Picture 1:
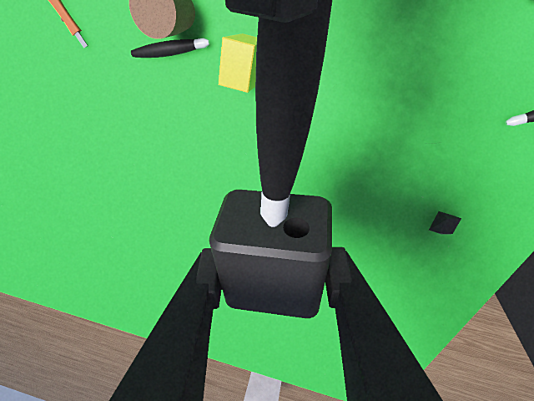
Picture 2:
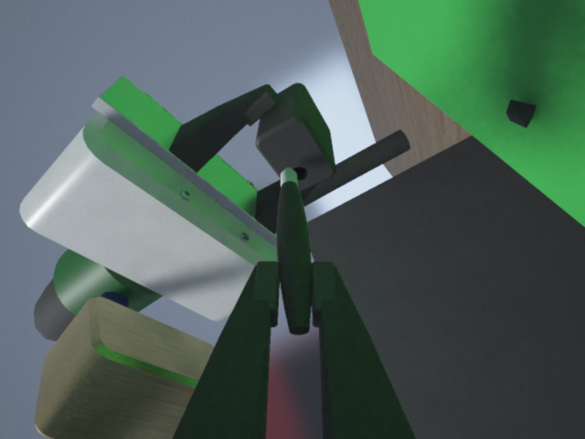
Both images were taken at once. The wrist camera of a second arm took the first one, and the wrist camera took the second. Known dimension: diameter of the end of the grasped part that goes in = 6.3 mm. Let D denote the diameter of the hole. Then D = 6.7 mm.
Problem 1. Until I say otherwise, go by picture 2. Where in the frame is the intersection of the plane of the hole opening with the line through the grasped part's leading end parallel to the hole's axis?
(288, 165)
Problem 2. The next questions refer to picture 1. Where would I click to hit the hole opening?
(296, 227)
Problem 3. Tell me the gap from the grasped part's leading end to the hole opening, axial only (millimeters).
3.1
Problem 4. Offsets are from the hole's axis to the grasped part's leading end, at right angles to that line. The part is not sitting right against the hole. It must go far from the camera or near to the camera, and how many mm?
Far from the camera, by 1.3 mm.
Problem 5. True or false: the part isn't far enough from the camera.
True
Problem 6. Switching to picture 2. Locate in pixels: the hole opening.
(299, 173)
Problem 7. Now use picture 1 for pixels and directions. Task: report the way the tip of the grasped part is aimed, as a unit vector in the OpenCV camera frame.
[-0.06, 0.72, 0.69]
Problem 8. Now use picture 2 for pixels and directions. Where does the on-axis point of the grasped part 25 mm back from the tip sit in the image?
(291, 216)
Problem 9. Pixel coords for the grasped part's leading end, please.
(288, 170)
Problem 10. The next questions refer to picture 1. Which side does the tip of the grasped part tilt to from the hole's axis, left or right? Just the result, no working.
left
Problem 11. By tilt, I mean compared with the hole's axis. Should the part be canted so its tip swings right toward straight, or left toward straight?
Right
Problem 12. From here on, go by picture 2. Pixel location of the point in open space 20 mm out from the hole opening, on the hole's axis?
(299, 206)
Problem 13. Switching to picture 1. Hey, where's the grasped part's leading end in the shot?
(273, 222)
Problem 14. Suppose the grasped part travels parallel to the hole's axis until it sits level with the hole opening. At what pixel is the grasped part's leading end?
(273, 230)
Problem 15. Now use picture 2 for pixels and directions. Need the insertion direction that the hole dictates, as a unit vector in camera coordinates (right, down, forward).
[0.00, -0.69, 0.72]
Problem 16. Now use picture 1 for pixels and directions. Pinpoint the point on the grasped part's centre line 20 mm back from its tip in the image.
(280, 154)
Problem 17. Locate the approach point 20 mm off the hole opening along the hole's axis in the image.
(300, 163)
